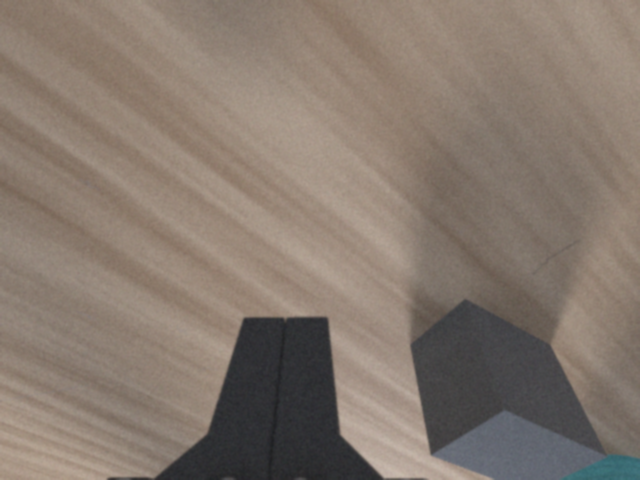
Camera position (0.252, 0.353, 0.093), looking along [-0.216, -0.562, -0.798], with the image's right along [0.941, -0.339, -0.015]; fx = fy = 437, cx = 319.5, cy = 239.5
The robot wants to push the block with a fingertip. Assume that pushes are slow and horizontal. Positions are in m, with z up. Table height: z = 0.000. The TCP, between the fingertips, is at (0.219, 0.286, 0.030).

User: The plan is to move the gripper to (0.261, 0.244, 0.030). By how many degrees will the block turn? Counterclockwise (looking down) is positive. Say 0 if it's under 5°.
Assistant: -27

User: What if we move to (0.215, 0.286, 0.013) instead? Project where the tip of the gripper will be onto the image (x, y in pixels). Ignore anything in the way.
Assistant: (277, 288)

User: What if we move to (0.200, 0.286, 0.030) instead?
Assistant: (213, 355)
